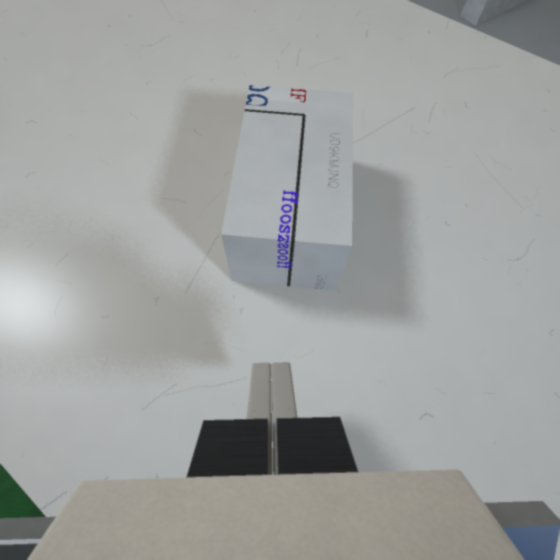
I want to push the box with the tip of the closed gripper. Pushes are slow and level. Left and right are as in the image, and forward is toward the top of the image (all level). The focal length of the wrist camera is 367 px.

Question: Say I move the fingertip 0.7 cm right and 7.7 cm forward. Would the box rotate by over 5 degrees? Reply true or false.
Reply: false

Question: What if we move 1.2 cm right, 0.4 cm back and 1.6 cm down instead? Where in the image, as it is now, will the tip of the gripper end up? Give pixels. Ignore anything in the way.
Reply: [301, 404]

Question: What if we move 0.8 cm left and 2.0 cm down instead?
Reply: [252, 396]
